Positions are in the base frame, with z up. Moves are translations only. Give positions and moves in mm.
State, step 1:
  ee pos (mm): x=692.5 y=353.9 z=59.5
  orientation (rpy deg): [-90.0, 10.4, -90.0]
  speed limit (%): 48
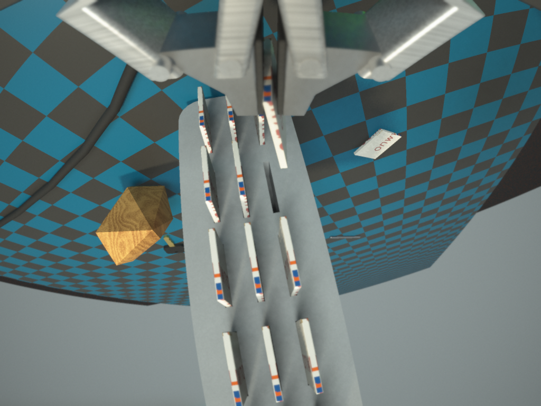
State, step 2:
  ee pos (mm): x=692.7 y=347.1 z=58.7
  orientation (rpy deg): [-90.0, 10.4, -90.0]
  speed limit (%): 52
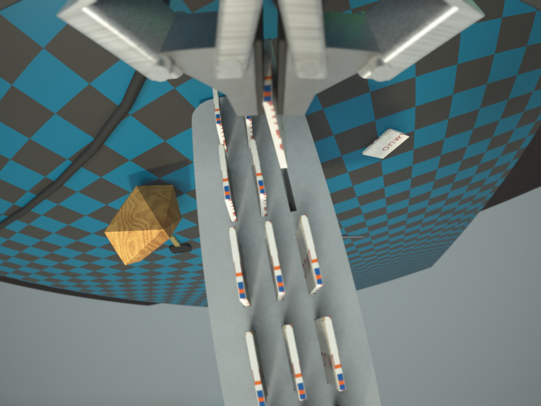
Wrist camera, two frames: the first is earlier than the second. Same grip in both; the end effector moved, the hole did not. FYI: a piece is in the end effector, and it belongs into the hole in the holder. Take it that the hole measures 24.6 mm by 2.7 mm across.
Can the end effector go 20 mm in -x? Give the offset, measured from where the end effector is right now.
x=-20.0 y=0.0 z=0.0
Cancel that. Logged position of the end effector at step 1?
x=692.5 y=353.9 z=59.5
